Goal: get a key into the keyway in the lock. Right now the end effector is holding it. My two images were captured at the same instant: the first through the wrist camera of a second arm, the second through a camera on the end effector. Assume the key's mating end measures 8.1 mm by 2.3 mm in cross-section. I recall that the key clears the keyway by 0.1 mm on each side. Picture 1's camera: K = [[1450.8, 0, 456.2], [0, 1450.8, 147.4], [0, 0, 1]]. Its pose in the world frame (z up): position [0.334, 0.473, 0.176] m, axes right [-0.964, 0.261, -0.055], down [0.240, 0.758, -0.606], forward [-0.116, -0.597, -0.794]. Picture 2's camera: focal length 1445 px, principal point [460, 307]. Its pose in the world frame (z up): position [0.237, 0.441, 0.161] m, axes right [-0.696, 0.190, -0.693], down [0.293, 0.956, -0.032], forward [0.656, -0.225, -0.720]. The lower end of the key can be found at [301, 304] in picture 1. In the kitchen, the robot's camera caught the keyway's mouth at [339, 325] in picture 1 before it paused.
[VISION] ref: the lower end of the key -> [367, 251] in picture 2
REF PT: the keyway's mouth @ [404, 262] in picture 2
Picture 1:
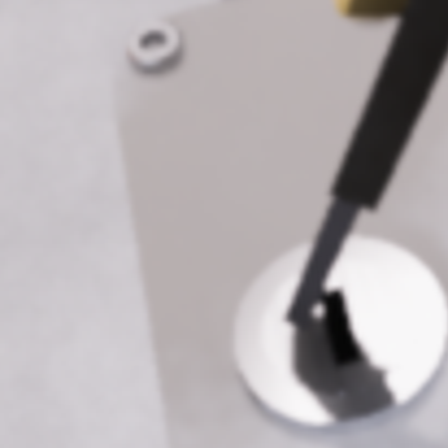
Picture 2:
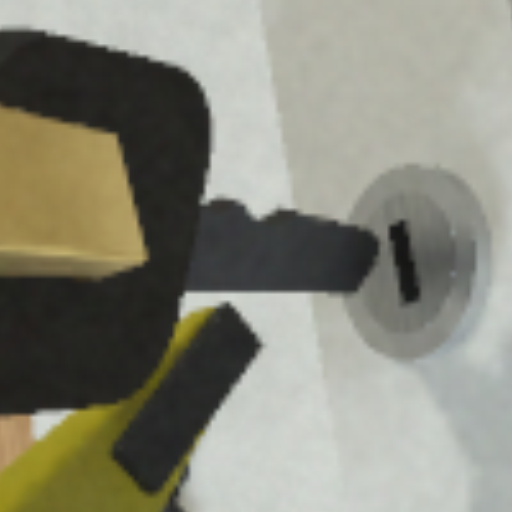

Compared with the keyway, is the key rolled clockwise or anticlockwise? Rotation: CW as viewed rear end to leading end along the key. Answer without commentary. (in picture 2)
Clockwise

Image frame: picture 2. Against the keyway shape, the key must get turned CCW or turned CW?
CCW

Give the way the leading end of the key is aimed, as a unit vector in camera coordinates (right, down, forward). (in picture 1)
[-0.29, 0.55, 0.79]

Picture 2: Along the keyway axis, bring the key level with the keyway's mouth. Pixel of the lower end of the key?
[381, 252]

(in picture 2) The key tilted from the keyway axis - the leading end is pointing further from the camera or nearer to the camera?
Further

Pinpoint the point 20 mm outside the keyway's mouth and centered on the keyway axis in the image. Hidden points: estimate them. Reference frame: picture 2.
[242, 250]

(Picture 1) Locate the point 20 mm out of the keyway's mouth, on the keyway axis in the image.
[310, 199]

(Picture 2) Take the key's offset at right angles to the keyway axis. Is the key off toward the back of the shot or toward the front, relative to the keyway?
Toward the back

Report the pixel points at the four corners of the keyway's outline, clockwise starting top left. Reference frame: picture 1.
[316, 291], [343, 284], [363, 360], [335, 368]

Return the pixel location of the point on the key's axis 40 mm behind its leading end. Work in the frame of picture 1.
[418, 36]

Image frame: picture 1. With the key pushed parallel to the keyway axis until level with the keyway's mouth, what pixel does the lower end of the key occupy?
[304, 315]

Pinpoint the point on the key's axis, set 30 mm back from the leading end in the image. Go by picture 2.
[193, 238]
